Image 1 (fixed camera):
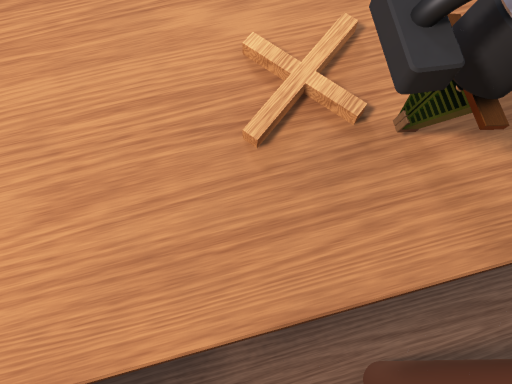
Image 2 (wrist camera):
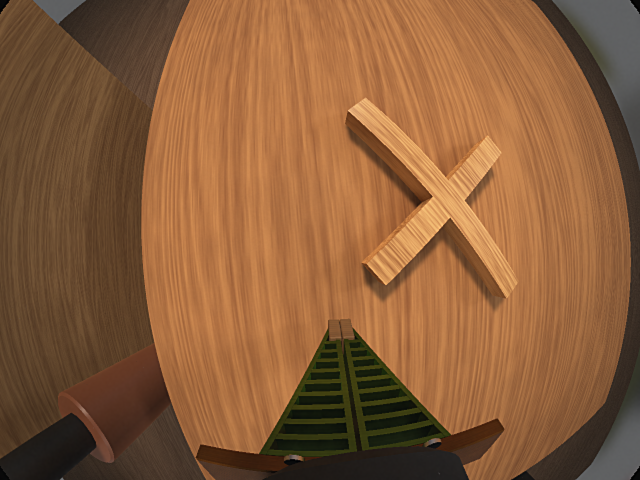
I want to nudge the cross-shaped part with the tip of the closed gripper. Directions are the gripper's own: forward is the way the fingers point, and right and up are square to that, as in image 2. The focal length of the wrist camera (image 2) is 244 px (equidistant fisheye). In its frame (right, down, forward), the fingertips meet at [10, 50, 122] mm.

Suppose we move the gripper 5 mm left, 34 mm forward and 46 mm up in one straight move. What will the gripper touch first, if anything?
The table
